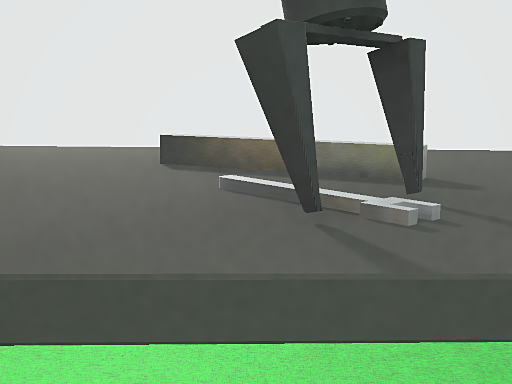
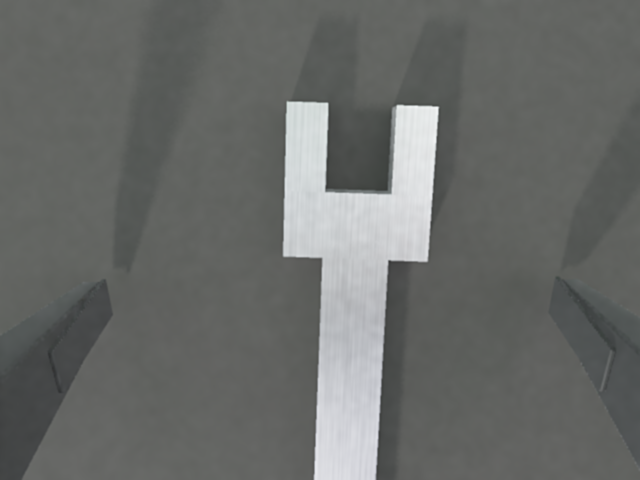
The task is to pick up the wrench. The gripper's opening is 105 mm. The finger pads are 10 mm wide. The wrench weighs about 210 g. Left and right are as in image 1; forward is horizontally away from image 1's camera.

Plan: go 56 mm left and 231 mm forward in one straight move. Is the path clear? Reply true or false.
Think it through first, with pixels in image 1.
Path of the gripper's tip: (368, 201) to (272, 162)
Height above the table: 6 mm to 6 mm
After 81 mm, a finger hits the wrench at (283, 189).
Answer: false
